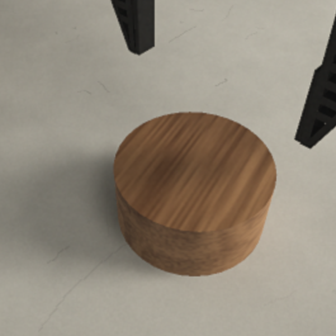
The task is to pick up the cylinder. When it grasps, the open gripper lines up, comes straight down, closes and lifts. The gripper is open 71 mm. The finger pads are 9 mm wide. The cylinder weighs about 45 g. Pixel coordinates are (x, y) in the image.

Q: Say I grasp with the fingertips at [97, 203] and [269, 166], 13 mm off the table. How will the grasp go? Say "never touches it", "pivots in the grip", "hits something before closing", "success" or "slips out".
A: success
